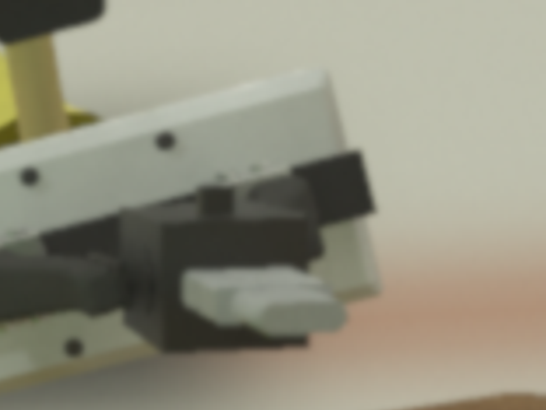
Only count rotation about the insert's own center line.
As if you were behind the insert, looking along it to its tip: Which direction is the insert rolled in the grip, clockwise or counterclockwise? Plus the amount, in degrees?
Counterclockwise, 12 degrees

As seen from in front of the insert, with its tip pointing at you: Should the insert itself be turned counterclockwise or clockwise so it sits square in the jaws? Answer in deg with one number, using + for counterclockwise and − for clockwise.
12
